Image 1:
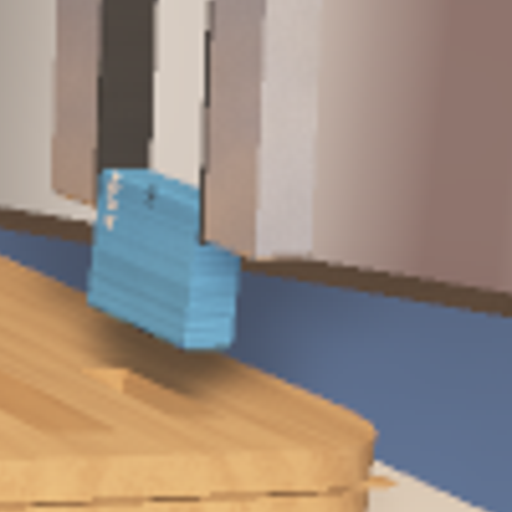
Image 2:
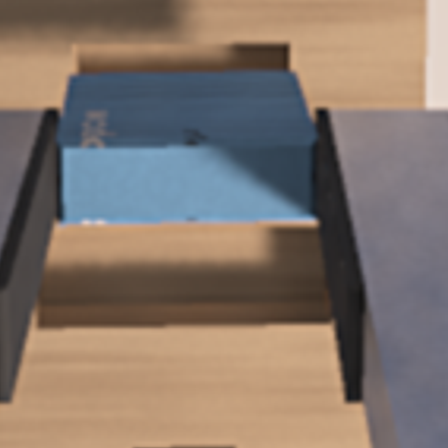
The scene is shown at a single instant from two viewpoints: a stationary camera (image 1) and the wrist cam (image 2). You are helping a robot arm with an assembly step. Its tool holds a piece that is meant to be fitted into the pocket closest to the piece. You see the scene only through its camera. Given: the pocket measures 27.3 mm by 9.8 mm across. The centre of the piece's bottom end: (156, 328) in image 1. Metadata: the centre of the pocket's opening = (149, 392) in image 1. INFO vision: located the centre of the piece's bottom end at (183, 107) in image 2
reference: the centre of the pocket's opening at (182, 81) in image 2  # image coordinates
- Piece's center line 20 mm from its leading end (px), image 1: (169, 210)
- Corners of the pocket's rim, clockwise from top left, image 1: (76, 370), (125, 368), (225, 416), (175, 418)
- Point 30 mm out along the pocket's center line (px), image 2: (185, 165)
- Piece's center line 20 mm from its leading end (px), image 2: (186, 168)
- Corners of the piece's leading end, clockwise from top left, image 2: (75, 77), (289, 75), (289, 137), (76, 140)
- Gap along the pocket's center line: 11.0 mm
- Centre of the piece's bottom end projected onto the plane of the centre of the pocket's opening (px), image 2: (182, 80)
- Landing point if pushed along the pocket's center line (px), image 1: (150, 392)
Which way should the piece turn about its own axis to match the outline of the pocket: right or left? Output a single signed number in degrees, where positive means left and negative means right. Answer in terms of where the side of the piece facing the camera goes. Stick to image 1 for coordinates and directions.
0
